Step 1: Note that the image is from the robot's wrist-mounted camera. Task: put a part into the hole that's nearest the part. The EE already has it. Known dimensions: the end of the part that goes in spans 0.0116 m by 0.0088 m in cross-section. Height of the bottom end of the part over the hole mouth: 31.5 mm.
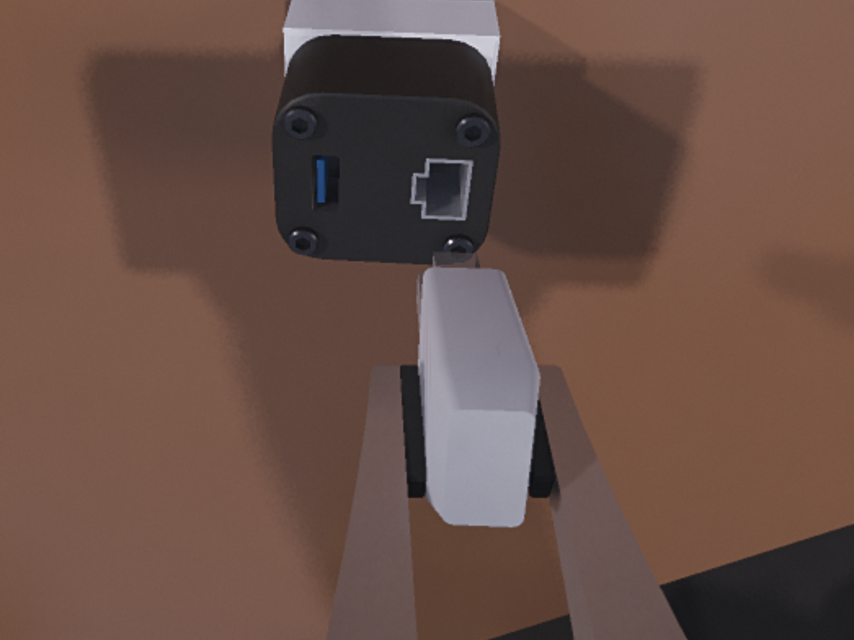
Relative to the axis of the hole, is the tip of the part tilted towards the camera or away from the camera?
Away
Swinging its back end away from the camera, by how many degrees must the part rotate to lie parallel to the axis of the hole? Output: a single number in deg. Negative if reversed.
18.0
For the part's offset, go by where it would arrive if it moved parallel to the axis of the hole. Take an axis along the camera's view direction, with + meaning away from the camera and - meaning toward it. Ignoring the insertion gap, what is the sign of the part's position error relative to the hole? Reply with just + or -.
-
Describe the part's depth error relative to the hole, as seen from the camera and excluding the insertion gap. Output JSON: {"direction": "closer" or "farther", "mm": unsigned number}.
{"direction": "closer", "mm": 3.3}
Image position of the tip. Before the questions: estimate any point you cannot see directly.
(452, 286)
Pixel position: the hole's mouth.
(446, 190)
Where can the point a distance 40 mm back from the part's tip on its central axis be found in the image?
(478, 423)
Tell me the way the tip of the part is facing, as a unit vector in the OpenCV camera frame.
[0.04, -0.36, 0.93]
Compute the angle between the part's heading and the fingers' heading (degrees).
21.3°
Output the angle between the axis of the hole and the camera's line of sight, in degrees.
34.5°
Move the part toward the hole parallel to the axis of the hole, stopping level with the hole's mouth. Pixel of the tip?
(447, 175)
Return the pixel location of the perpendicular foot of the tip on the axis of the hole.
(451, 302)
